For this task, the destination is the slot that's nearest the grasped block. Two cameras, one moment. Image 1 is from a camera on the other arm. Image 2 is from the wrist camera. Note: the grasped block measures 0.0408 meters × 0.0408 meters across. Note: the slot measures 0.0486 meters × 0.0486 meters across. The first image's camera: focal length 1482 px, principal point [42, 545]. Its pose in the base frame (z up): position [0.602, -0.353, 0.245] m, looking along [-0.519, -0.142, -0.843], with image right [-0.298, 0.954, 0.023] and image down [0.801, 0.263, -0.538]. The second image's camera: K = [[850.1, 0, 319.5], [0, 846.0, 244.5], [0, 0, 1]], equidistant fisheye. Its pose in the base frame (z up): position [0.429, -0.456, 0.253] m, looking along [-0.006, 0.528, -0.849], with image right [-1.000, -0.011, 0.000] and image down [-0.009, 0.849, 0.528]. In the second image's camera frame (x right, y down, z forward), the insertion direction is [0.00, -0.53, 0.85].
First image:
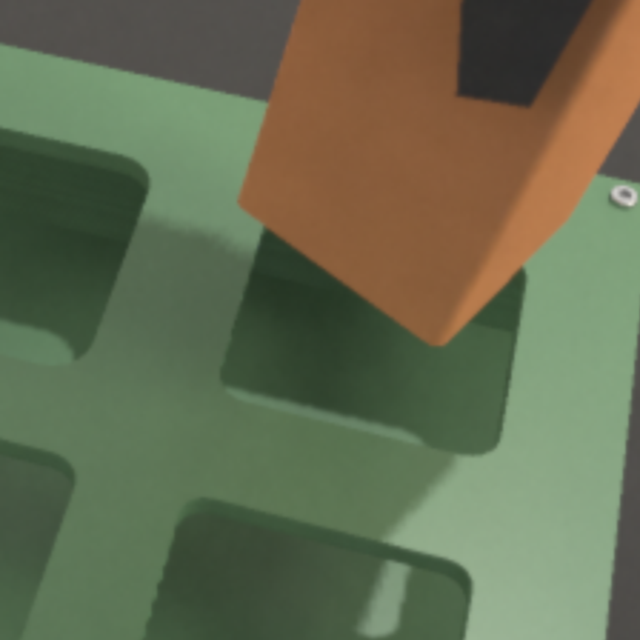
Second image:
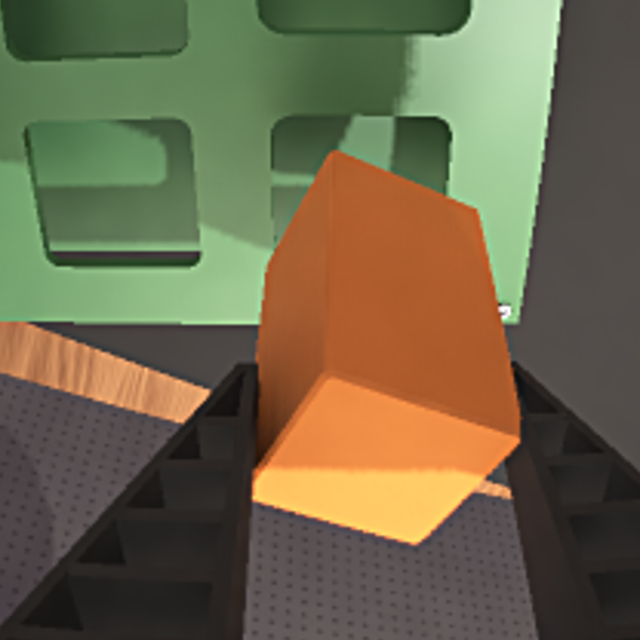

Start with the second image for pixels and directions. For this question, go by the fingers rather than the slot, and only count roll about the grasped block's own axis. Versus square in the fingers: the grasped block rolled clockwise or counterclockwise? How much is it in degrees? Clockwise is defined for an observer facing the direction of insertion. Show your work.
Across its leading end, its midline runs from [299, 211] to [437, 265]
Square in the fingers, that would run from [292, 238] to [447, 240]
So it's rolled about 25° clockwise
So: clockwise, 25°
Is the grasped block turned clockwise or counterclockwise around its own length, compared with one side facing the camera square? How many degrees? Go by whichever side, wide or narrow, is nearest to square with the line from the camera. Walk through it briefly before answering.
Across its leading end, its midline runs from [299, 211] to [437, 265]
Square to the camera, that would run from [293, 242] to [447, 236]
So it's rolled about 29° clockwise
So: clockwise, 29°
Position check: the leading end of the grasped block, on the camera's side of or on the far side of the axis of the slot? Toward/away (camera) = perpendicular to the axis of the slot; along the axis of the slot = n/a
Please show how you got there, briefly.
The second image: leading end at [370, 239], slot at [360, 196]
The first image: leading end at [403, 212], slot at [377, 323]
Let g be the gap along the axis, d the offset away from the second image's camera, and s the offset to the right in the second image
s ≈ 1.6 mm
In the second image it looks 11.1 mm out along the axis: 0.48 g + 0.88 d - 0.01 s = 11.1
In the first image it looks 18.3 mm out along the axis: 0.68 g + 0.12 d + 0.72 s = 18.3
Solving: g = 25.4 mm, d = -1.2 mm
So: camera's side
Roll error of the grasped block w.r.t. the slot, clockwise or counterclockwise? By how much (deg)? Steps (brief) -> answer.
Across its leading end, its midline runs from [299, 211] to [437, 265]
Matched to the slot, that would run from [292, 238] to [447, 240]
So it's rolled about 25° clockwise
So: clockwise, 25°
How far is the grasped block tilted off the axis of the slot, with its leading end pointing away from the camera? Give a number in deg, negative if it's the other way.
-5
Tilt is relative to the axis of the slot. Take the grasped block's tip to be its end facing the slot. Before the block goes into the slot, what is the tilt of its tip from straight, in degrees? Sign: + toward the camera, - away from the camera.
+5°
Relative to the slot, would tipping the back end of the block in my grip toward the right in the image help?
Yes
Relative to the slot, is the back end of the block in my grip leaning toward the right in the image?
No
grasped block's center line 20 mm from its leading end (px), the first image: [445, 121]
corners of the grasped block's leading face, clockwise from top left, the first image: [239, 206], [376, 91], [563, 217], [434, 347]
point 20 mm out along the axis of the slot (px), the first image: [402, 243]
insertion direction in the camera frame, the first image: [-0.02, 0.54, 0.84]
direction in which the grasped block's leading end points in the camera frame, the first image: [-0.11, 0.49, 0.86]
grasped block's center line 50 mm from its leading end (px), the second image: [375, 384]
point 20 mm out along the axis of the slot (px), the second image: [363, 233]
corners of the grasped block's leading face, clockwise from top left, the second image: [333, 150], [476, 210], [401, 316], [268, 267]
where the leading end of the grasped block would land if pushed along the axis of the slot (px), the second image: [365, 191]
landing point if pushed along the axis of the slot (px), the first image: [371, 315]
